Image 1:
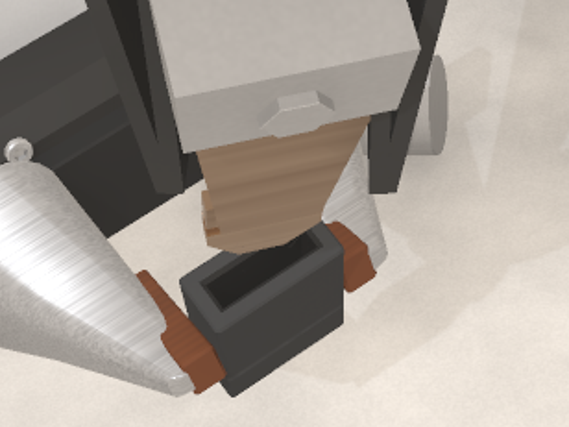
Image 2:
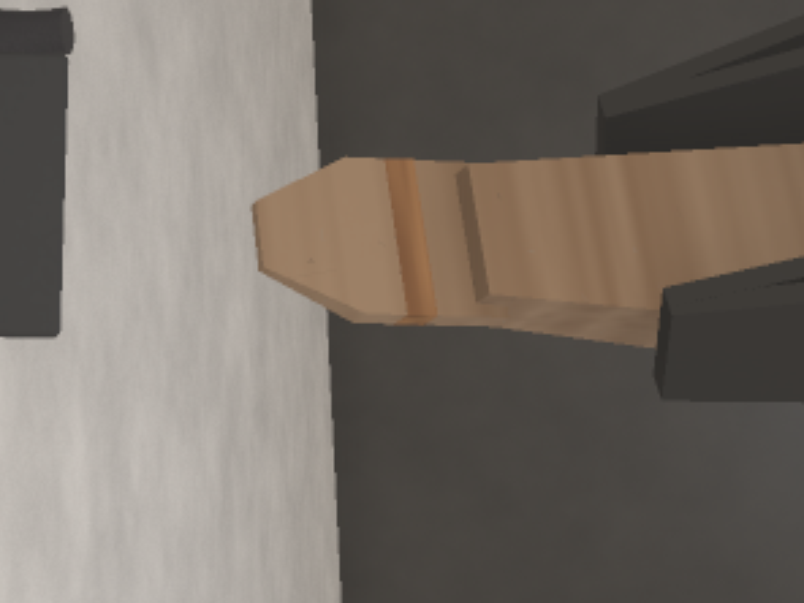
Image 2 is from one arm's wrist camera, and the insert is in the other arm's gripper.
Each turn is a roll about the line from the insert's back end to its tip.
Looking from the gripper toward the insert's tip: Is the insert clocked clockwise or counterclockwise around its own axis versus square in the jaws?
Counterclockwise
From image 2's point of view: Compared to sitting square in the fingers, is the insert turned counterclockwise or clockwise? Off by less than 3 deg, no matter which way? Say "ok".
Clockwise
